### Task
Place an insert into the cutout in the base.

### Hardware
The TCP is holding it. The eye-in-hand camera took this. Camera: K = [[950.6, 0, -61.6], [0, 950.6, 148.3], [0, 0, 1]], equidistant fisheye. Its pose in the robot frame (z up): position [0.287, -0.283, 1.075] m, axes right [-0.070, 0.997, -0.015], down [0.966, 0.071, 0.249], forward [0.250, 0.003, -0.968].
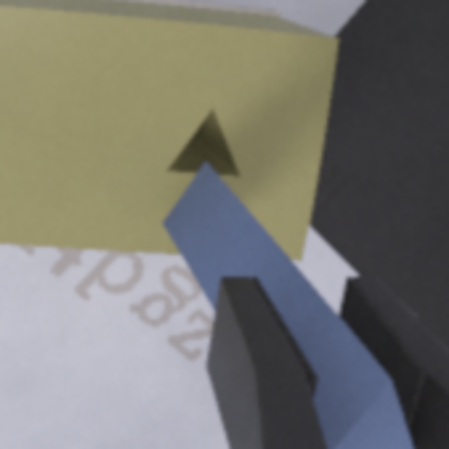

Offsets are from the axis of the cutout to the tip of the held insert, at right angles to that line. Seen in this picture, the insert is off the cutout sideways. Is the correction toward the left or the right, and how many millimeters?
Toward the right, 1.6 mm

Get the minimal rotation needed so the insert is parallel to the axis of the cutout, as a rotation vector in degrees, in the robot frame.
[0, -1, 0]

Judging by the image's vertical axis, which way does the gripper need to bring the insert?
Up

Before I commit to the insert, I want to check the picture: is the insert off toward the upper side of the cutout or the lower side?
It's off toward the lower side in the picture.

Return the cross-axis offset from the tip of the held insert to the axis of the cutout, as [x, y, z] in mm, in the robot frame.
[-10.7, 0.8, 0.0]

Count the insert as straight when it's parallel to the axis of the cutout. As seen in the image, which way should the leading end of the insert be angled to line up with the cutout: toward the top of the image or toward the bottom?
bottom

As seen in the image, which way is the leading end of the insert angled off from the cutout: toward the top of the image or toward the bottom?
top
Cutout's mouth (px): (206, 152)
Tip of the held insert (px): (200, 203)
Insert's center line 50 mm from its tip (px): (271, 299)
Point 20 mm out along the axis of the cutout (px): (231, 177)
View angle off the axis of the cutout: 21.0°
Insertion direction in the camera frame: [0.02, -0.25, 0.97]
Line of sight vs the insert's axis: 24.4°
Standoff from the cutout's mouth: 3.8 mm
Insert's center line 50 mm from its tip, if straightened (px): (270, 292)
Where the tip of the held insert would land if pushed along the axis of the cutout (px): (196, 198)
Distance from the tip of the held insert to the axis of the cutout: 10.7 mm
